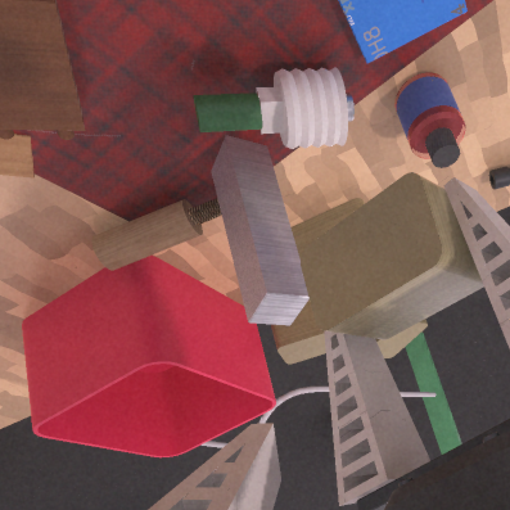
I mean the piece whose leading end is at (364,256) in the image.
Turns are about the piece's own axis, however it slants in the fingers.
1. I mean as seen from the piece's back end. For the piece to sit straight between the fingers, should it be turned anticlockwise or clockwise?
clockwise
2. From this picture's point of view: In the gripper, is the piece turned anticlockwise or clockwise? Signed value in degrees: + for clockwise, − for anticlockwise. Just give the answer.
7
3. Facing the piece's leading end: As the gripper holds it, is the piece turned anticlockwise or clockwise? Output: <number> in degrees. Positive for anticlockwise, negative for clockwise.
-7
